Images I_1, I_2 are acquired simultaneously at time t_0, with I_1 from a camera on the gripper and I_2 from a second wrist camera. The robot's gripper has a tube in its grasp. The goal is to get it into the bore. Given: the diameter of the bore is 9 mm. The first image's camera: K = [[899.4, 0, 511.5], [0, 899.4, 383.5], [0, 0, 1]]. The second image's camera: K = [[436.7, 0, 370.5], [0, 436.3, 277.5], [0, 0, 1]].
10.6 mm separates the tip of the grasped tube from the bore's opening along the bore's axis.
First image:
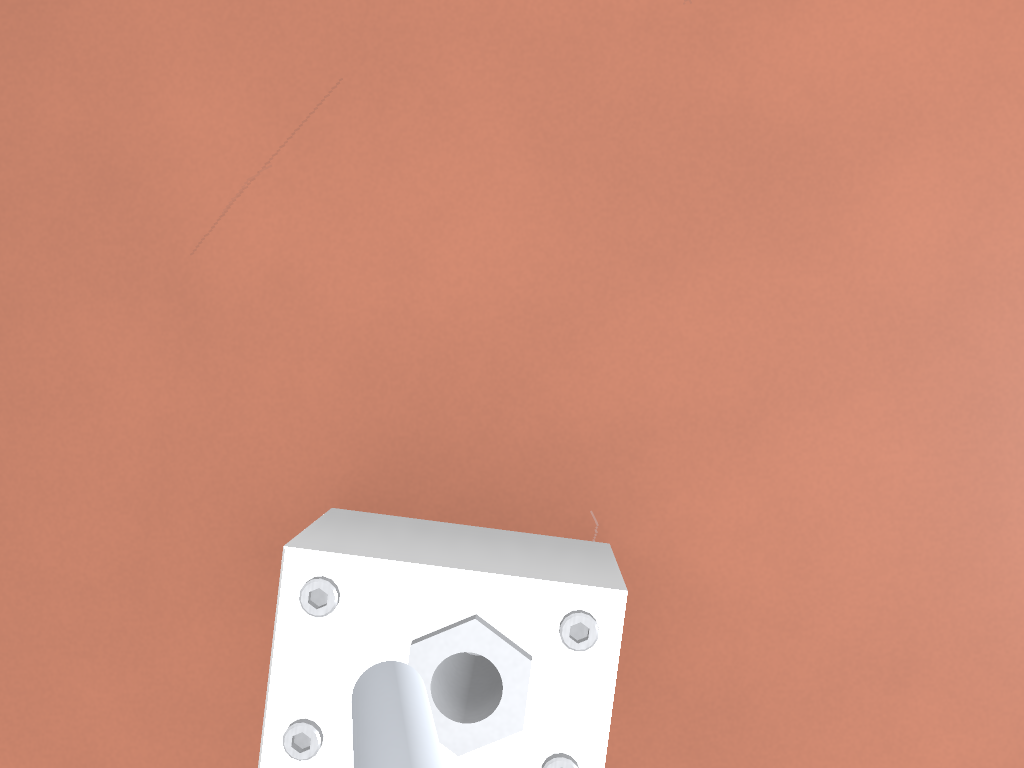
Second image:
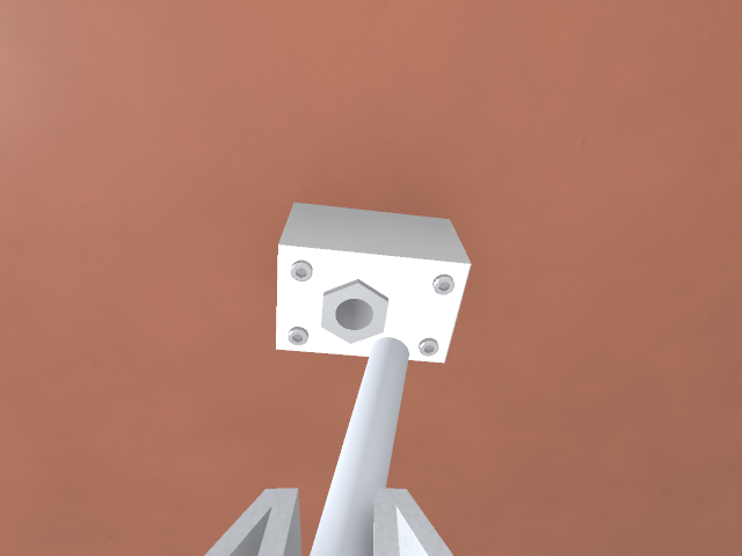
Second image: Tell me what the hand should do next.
Tilt the tube's rear end 12 degrees right, pivoting on its tip. Shift the tube 7.8 mm left and 3.2 mm to the near side. Then slide it straight in.
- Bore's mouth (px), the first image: [466, 687]
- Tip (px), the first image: [389, 697]
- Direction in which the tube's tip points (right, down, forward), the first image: [-0.19, -0.04, 0.98]
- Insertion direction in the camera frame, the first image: [0.02, -0.04, 1.00]
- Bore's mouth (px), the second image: [354, 314]
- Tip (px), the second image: [390, 352]
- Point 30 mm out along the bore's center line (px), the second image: [352, 411]
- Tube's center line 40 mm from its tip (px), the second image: [347, 532]
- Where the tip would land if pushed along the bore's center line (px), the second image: [387, 324]
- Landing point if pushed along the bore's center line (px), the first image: [403, 664]
